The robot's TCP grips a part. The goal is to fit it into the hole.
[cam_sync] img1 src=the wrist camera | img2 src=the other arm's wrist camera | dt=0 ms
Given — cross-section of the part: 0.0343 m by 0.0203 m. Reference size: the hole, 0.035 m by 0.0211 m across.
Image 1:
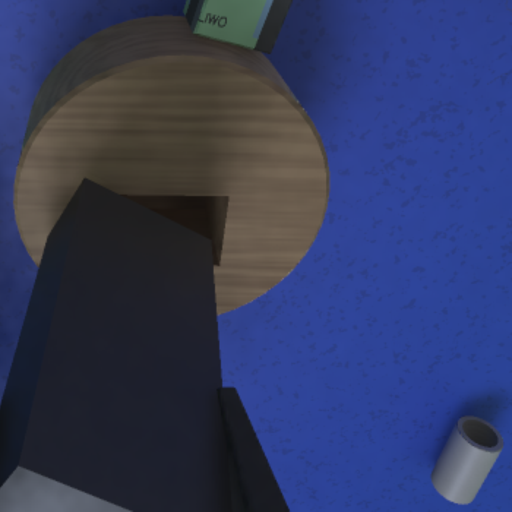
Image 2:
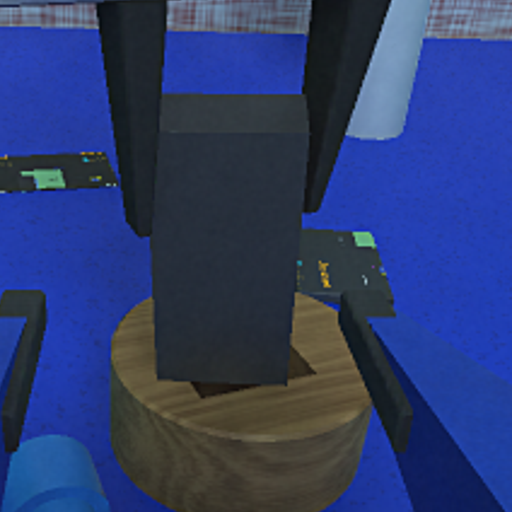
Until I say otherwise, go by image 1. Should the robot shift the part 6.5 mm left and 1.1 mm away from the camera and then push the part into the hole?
No. That move goes the wrong way. Swing the part's tail end 6.2 deg right and 2.0 deg towards the camera, pivoting on its tip. Turn it 26.9 deg counterclockwise, as seen from its tail end. Move the part 6.5 mm right and 1.1 mm away from the camera. Then guide it straight in.
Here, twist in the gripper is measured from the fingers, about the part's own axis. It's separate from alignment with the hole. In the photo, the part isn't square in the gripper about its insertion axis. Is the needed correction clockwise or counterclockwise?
Counterclockwise
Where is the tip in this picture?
(128, 238)
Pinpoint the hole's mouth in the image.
(154, 231)
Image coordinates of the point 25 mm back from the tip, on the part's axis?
(120, 312)
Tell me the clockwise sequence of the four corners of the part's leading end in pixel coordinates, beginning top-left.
(84, 177), (211, 240), (167, 292), (47, 236)
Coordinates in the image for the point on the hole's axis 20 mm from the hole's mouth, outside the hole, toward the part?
(160, 284)
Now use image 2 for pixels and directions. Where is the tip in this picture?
(222, 357)
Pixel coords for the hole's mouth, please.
(243, 363)
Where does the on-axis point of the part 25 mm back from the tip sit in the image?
(224, 283)
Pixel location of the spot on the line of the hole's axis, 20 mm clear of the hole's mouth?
(250, 303)
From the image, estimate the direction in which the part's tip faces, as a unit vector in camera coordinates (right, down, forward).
[0.04, 0.78, 0.62]
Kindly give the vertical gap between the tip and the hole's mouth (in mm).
3.3
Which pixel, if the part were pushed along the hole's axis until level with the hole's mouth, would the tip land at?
(221, 367)
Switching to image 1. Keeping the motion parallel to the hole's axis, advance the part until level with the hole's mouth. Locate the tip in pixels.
(127, 230)
